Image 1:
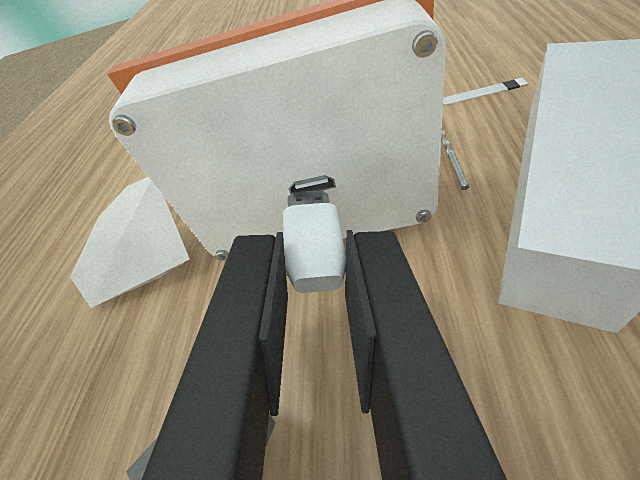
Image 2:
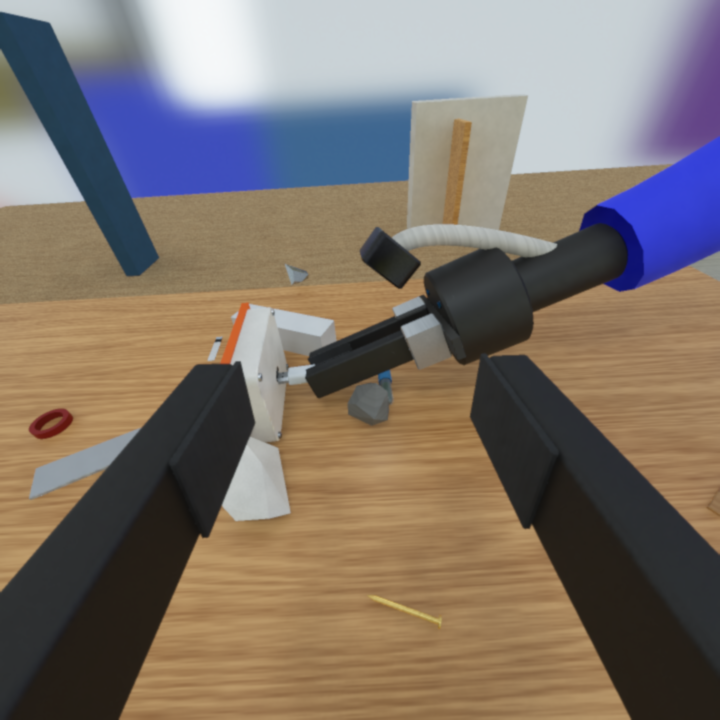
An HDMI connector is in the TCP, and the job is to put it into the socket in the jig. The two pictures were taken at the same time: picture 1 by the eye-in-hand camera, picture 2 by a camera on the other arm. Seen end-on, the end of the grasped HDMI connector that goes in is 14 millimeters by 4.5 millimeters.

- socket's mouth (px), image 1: (311,185)
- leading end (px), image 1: (307,195)
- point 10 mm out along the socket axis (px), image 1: (312,206)
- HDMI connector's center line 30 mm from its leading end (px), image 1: (316,265)
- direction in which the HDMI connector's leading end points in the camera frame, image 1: [-0.09, -0.75, 0.66]
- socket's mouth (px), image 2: (277,372)
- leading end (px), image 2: (278,377)
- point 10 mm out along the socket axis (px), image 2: (289,371)
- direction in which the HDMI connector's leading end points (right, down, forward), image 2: [-0.99, 0.13, -0.08]
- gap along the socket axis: 0.5 mm
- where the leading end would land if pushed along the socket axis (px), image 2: (277,377)
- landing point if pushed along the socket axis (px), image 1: (307,194)
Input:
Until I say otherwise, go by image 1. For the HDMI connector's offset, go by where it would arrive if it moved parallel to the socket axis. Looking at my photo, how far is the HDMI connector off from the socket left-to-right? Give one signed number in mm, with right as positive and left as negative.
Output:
-1.5 mm
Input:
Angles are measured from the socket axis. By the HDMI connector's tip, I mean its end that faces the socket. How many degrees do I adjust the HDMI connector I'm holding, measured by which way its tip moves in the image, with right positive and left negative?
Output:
3°
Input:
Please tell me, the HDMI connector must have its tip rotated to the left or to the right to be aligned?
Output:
To the right.
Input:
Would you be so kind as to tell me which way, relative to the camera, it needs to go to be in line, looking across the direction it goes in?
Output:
Toward the camera
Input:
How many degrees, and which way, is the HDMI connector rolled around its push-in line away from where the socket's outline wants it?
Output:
13° clockwise.
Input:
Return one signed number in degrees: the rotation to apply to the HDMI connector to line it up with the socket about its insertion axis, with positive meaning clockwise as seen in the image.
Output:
-13
